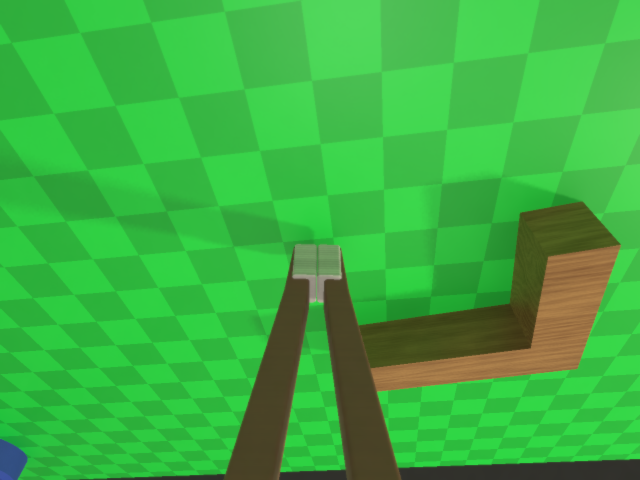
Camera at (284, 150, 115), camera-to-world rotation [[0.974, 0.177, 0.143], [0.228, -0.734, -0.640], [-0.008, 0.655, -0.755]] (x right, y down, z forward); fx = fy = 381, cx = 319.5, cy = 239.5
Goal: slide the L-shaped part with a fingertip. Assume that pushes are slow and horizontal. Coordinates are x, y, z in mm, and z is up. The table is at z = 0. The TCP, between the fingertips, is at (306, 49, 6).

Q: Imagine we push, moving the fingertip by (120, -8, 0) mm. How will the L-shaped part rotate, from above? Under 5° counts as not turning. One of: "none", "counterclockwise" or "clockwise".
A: clockwise
